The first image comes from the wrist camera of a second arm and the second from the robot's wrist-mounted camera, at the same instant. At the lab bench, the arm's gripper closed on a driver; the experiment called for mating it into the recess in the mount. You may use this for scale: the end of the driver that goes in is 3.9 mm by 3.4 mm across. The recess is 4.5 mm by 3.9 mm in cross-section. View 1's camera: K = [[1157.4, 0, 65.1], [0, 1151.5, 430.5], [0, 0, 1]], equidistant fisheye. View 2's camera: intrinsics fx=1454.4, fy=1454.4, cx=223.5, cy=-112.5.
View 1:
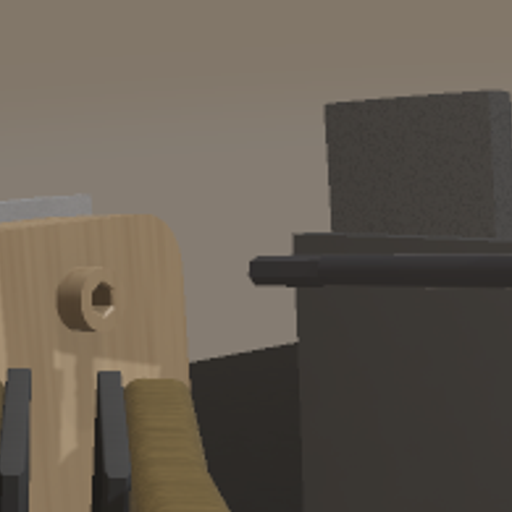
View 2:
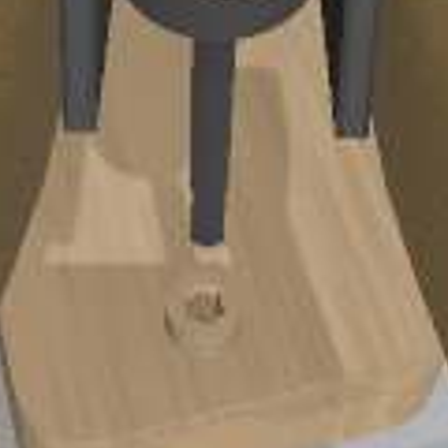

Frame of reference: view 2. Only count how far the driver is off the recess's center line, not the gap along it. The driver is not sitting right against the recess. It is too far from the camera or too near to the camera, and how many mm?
Too near to the camera, by 4.4 mm.
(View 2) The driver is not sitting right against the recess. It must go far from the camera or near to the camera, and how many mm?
Far from the camera, by 4.4 mm.
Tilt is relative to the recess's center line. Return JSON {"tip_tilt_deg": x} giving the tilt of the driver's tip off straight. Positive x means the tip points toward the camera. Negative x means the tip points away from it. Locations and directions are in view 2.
{"tip_tilt_deg": -1.8}
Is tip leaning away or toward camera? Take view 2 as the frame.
away
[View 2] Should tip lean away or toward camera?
toward
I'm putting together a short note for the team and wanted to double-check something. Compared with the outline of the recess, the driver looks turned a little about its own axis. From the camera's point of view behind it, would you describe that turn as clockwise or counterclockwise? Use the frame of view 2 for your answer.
Clockwise
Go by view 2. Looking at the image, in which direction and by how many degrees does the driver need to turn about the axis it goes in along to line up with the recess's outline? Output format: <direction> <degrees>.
counterclockwise 15.3
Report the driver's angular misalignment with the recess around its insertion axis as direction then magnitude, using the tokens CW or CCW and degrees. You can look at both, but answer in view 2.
CW 15.3
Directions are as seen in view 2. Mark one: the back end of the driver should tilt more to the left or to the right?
right
